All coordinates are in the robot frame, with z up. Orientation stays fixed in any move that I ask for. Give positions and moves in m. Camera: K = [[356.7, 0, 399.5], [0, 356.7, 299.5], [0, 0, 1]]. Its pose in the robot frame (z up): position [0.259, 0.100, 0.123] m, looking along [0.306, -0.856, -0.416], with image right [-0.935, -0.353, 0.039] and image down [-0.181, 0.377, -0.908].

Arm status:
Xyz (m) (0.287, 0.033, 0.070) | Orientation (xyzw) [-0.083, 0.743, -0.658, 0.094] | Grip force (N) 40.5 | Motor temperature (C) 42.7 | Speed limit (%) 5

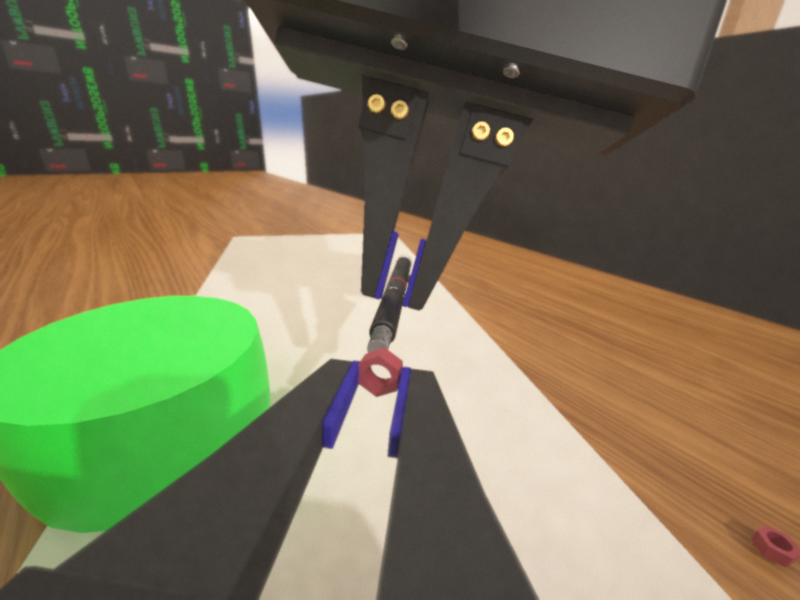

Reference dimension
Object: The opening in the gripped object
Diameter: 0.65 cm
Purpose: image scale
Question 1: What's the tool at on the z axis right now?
0.070
